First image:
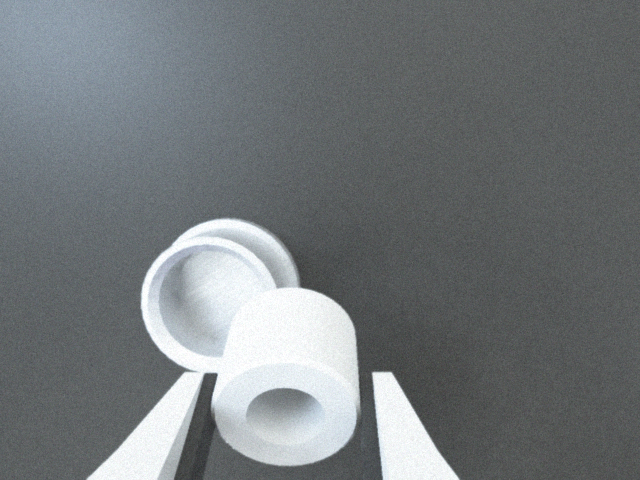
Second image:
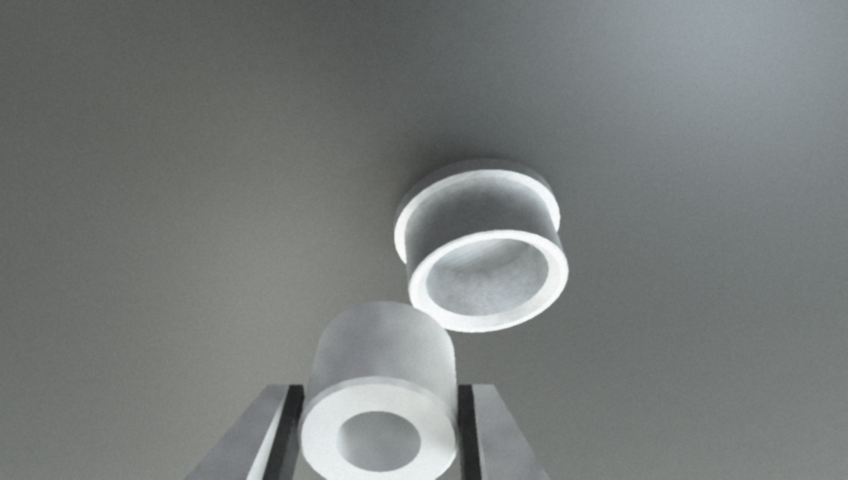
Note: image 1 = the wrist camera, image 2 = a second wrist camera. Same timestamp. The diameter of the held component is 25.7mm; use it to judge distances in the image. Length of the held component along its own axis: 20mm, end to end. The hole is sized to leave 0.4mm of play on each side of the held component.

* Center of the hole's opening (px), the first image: x=209, y=307
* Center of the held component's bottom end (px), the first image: x=292, y=340
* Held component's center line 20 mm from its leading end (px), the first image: x=285, y=415
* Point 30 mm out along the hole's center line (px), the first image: x=158, y=354
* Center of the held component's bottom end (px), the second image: x=385, y=357
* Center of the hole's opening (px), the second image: x=488, y=287
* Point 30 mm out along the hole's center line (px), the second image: x=517, y=420
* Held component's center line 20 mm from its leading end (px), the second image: x=378, y=440
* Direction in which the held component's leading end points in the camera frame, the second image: [0.00, -0.47, 0.88]
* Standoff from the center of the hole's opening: 16.1 mm
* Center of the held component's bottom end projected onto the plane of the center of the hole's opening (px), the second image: x=381, y=290
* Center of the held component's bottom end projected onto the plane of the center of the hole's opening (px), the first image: x=303, y=316
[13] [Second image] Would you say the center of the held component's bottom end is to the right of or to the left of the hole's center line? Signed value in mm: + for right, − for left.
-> -22.2
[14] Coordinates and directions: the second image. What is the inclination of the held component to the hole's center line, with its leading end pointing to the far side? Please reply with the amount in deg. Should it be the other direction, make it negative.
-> +19
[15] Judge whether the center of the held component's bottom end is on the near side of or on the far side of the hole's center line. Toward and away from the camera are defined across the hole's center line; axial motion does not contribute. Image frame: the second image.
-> Near side
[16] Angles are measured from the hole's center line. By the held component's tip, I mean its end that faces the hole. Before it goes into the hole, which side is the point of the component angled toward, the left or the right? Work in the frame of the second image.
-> It's angled toward the right.
